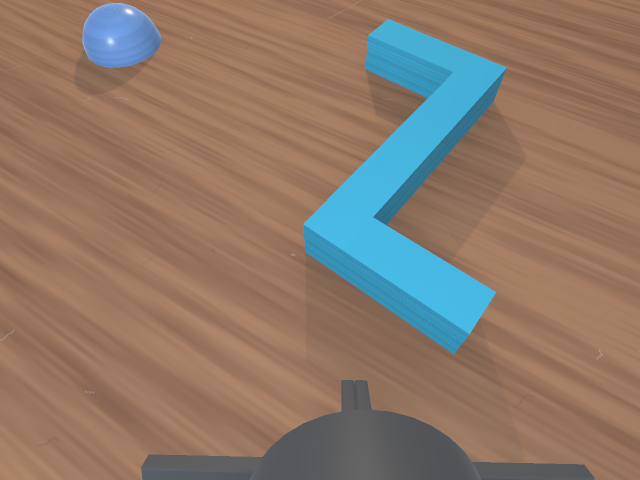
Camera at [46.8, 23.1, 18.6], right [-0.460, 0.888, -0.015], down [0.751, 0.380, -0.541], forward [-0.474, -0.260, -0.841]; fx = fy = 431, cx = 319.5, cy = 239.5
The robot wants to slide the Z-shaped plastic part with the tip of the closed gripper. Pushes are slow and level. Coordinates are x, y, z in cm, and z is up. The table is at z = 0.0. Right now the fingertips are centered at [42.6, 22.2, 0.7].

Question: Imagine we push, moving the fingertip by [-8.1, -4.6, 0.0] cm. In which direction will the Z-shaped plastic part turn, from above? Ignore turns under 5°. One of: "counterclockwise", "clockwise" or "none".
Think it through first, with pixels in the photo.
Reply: The push goes from [353, 394] to [339, 208].
In the photo, it goes mostly up.
The center of mass is at [414, 152]. Projected to the push's height, it's at [412, 159].
The push's line passes left of the center of mass.
Pushing up, left of the center of mass, turns it clockwise.
Answer: clockwise

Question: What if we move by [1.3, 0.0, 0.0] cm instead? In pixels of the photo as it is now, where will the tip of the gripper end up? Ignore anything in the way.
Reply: [339, 425]

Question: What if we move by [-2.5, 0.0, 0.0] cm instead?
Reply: [378, 341]
